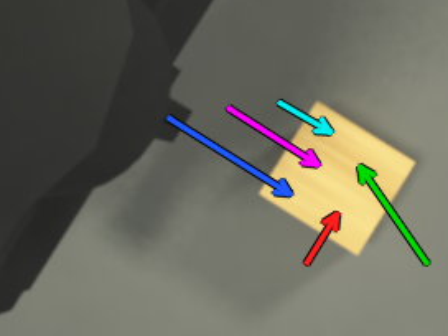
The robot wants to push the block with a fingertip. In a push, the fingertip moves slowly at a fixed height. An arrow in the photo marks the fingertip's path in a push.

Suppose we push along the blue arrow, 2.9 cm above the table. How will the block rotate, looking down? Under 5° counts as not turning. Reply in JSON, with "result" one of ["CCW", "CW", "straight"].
{"result": "CCW"}
